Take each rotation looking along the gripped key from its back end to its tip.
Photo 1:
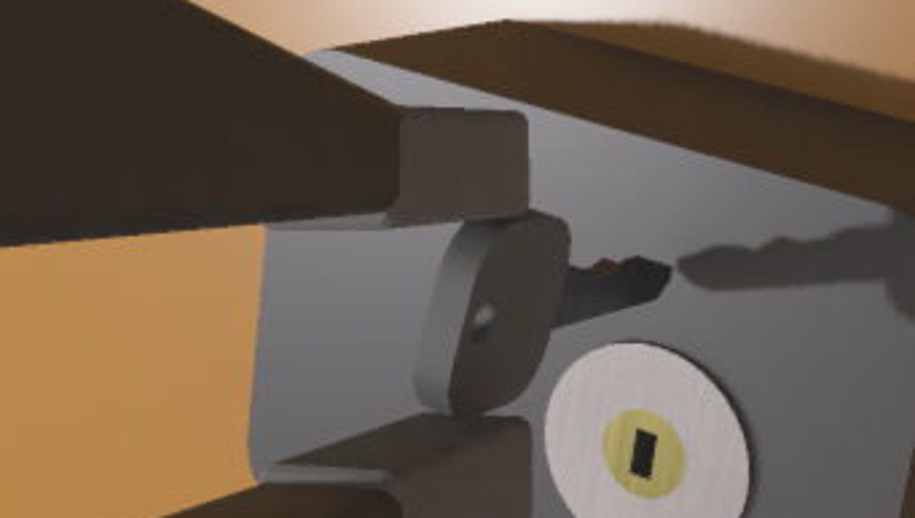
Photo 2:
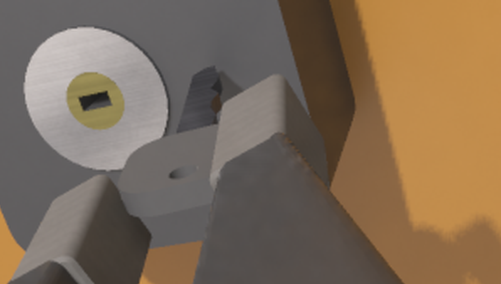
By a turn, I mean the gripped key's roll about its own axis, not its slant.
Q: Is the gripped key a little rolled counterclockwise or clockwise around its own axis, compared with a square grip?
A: Clockwise
